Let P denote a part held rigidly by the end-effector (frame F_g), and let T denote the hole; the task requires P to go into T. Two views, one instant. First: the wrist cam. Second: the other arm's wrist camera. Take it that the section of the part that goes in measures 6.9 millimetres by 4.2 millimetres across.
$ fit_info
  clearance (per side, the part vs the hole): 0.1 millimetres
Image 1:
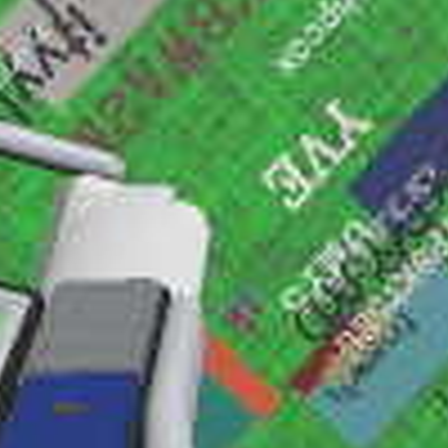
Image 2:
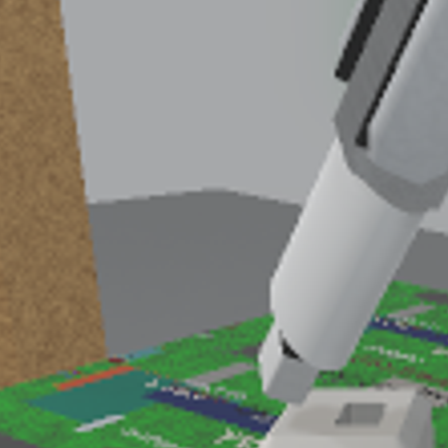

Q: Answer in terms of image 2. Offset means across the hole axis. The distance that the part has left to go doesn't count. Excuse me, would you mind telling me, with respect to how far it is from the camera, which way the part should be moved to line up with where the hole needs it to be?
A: Nearer the camera
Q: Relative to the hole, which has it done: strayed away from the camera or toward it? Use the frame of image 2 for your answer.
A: away
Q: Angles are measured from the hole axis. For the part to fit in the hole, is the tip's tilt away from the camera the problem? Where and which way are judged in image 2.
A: Yes
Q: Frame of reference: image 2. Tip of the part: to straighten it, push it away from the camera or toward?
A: Toward
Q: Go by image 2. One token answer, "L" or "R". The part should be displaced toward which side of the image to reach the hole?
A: R
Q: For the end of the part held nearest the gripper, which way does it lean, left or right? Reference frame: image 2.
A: right
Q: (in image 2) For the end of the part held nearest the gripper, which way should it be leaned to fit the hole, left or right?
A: left
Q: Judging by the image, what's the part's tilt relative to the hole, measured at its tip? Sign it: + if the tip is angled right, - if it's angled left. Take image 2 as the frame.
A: -28°
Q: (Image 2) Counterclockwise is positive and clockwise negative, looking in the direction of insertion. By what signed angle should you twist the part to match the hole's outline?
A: -22°
